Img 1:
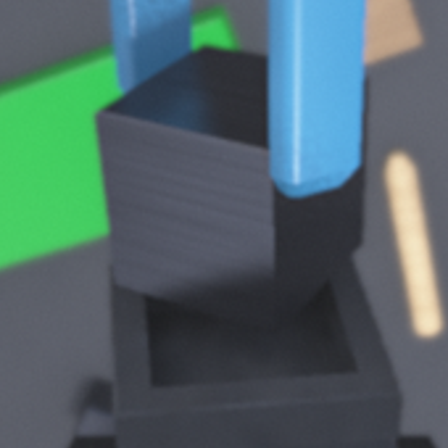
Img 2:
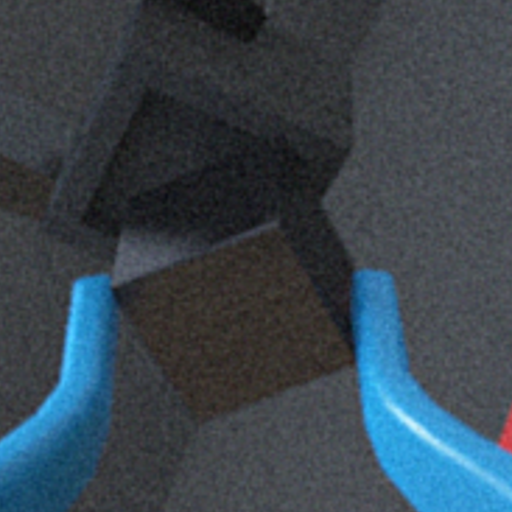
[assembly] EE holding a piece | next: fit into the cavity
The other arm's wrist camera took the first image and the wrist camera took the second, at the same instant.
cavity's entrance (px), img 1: (244, 321)
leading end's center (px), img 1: (242, 266)
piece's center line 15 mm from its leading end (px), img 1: (236, 140)
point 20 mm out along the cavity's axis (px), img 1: (242, 149)
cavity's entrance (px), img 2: (192, 192)
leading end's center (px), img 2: (244, 231)
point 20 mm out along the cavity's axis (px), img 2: (176, 287)
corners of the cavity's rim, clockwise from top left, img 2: (147, 85), (310, 160), (233, 289), (78, 223)
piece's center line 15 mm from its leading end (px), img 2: (238, 300)
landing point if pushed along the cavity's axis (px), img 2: (245, 220)
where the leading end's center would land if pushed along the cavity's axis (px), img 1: (242, 284)
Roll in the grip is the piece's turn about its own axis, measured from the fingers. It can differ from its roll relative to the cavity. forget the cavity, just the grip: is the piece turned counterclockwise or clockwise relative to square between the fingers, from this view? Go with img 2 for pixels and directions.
counterclockwise
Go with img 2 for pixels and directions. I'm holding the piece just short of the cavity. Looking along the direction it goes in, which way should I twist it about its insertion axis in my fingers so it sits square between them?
Clockwise
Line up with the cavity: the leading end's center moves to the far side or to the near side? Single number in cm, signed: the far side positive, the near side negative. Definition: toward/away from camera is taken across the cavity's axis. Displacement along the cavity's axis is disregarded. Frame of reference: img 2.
-0.29
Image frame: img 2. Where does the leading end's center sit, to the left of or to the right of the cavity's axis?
right
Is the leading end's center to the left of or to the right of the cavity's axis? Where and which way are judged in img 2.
right
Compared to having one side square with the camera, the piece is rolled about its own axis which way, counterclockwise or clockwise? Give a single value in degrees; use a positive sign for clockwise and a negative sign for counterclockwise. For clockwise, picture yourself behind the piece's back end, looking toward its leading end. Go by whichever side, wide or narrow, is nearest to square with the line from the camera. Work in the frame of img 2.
-31
